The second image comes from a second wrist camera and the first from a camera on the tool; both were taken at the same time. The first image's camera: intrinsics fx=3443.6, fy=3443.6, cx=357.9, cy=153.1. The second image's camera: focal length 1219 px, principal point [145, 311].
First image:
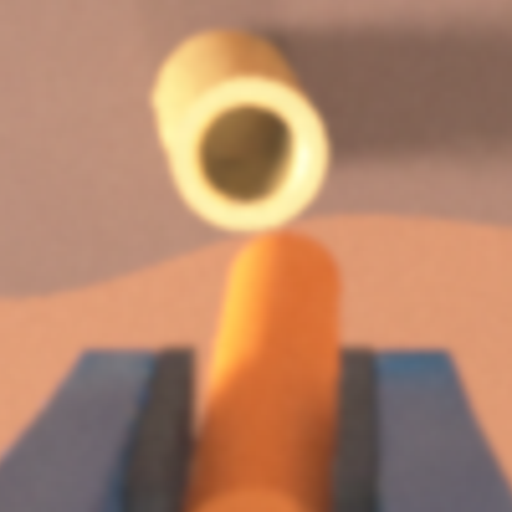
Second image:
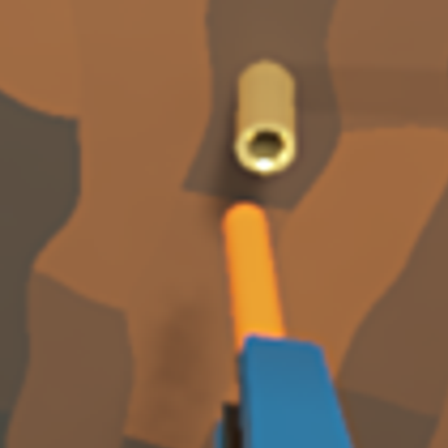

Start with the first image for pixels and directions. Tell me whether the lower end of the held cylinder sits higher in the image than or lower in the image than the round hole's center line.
Lower

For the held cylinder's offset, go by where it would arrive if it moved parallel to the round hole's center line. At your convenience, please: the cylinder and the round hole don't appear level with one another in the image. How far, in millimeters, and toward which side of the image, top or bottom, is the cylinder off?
Toward the bottom, 4.2 mm

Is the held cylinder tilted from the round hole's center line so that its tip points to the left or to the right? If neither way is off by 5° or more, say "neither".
Right

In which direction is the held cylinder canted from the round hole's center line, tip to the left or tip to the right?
Right

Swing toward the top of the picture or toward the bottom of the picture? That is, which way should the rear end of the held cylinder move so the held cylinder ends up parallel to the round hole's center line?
Down

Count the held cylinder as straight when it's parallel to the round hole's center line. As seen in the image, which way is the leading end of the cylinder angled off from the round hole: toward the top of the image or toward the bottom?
bottom
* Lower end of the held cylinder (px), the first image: [286, 286]
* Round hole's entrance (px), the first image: [248, 154]
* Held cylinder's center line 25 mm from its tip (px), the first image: [278, 358]
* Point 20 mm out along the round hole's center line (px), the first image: [270, 207]
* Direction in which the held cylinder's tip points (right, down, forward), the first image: [0.00, -0.14, 0.99]
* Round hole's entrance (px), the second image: [266, 147]
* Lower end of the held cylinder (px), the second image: [244, 223]
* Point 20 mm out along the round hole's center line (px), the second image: [267, 204]
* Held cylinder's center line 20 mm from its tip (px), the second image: [252, 282]
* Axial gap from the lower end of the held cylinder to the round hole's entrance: 26.6 mm
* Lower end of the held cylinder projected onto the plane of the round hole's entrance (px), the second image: [245, 146]
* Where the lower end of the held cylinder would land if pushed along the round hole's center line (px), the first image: [256, 208]
